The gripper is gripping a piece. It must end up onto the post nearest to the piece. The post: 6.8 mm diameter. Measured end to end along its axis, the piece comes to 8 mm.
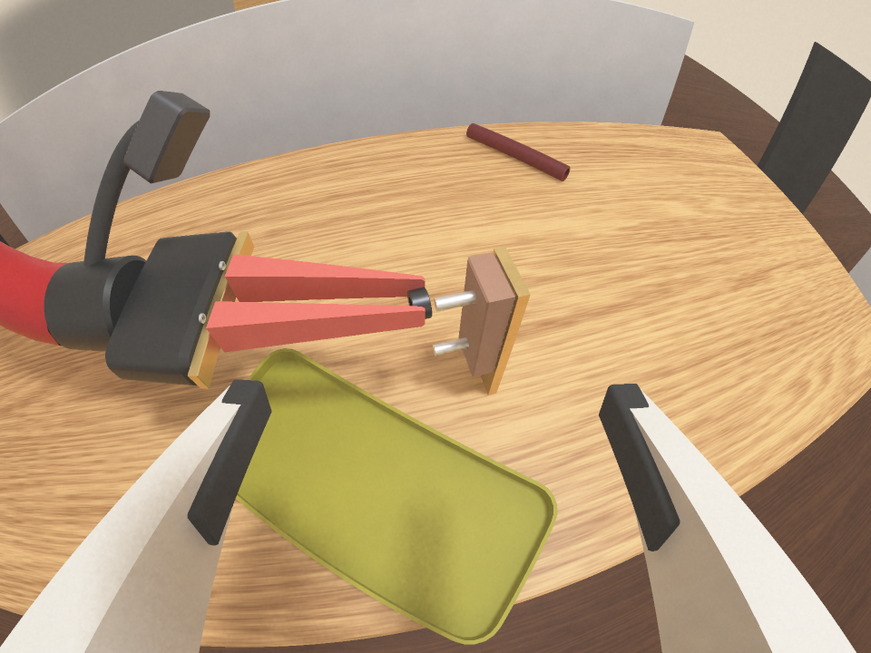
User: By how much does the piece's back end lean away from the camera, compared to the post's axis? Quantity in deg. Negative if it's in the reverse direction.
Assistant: -1.3

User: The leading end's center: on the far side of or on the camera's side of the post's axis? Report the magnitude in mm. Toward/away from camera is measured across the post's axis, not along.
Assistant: Can't tell exactly from this view: somewhere between 5.0 mm to the camera's side and 8.0 mm to the far side. I'd look again from closer, or from another side.
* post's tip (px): (435, 304)
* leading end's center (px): (427, 302)
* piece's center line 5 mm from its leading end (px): (417, 304)
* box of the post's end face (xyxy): [433, 298, 437, 311]
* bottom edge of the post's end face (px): (437, 311)
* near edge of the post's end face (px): (436, 304)
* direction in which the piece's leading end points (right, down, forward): [0.96, -0.23, 0.17]
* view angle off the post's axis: 80.0 degrees
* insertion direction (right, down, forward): [0.97, -0.22, 0.14]
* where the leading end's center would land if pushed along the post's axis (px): (435, 300)
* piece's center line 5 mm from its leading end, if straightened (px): (417, 304)
